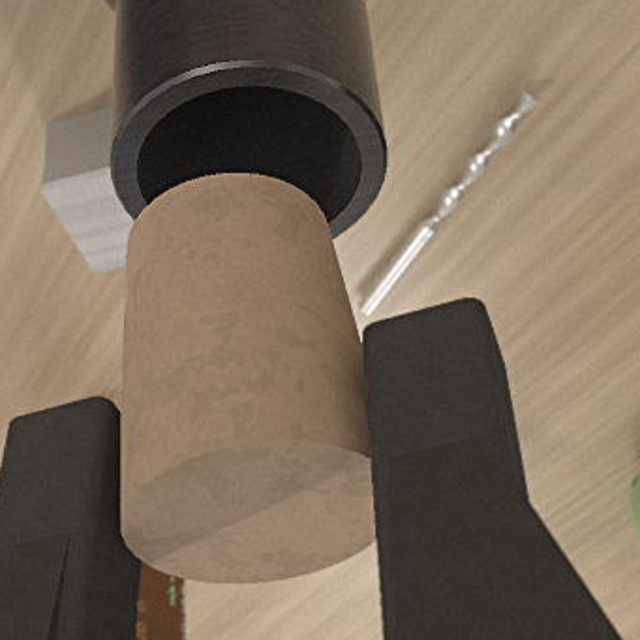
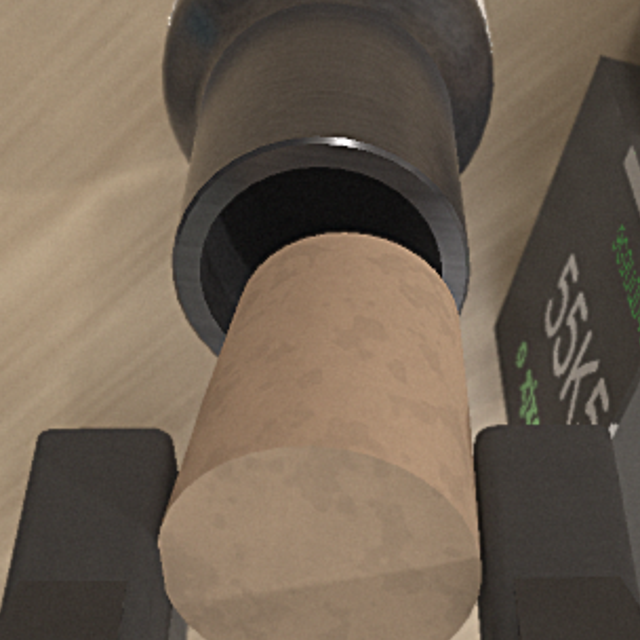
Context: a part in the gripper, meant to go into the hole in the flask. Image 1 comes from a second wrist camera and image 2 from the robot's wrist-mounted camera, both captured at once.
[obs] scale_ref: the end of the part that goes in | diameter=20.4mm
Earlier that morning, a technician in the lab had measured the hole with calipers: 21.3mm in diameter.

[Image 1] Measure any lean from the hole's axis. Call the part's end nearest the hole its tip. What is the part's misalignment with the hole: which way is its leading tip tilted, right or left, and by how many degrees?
Left, 4 degrees
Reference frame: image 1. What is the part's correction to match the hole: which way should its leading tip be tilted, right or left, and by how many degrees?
Right, 4 degrees
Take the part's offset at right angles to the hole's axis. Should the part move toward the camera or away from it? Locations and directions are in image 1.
toward
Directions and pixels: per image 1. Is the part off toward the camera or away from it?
away
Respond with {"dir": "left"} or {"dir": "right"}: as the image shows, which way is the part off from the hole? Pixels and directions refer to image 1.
{"dir": "left"}
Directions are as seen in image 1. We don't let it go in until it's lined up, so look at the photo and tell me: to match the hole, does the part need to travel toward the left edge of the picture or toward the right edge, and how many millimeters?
Toward the right edge, 2.2 mm
